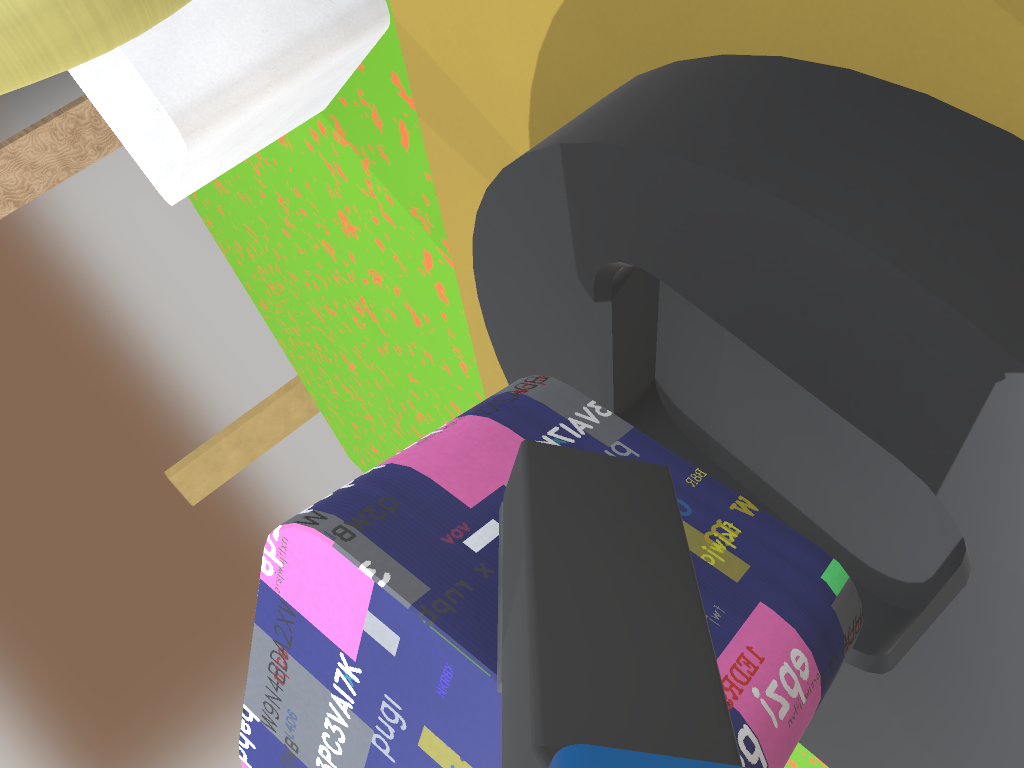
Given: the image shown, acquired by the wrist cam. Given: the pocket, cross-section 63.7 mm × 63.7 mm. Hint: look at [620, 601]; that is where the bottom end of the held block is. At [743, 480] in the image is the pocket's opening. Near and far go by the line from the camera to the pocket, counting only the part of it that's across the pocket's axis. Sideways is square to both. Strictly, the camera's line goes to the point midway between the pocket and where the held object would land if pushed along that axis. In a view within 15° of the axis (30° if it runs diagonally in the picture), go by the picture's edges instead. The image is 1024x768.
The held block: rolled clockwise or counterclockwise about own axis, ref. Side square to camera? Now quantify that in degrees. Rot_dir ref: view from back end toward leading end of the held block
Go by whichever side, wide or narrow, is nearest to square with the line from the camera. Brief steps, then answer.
Across its leading end, its midline runs from [473, 493] to [792, 728]
Square to the camera, that would run from [485, 468] to [769, 749]
So it's rolled about 12° counterclockwise
Final answer: counterclockwise, 12 degrees
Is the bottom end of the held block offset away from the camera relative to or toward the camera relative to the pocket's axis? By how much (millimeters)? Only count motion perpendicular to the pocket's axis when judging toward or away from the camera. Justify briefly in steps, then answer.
Leading end at [620, 601], pocket at [743, 480]
Gap along the axis ≈ 29.2 mm
Pushed straight in, it lands at [754, 478]
Its miss has a component of 9.3 px toward the camera
Scale that way ≈ 2.56 px/mm
Offset = 9.3 / 2.56 = 3.6 mm
Final answer: toward, 3.6 mm
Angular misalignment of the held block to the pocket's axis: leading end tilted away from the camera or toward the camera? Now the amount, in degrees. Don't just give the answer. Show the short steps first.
If it were straight, the held block would be seen about 77° from end-on
It's seen about 46° from end-on
Its back end leans 77 - 46 = 31° toward the camera, so its leading end points away from the camera
Final answer: away, 31 degrees
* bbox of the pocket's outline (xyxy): [600, 243, 983, 681]
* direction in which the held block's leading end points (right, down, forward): [0.59, -0.36, 0.72]
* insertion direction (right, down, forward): [0.75, -0.60, 0.28]
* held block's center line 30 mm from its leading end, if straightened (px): [464, 745]
